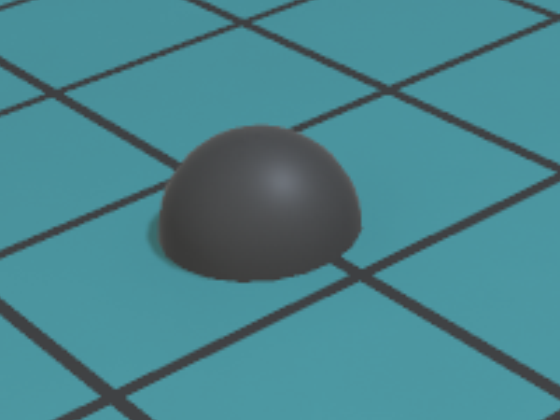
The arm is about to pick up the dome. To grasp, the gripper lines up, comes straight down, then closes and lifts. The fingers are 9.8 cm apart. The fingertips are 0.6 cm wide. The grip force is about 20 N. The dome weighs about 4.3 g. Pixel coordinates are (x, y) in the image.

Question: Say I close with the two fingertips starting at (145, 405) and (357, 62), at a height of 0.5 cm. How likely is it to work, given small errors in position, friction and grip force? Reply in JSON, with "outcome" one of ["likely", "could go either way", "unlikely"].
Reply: {"outcome": "could go either way"}
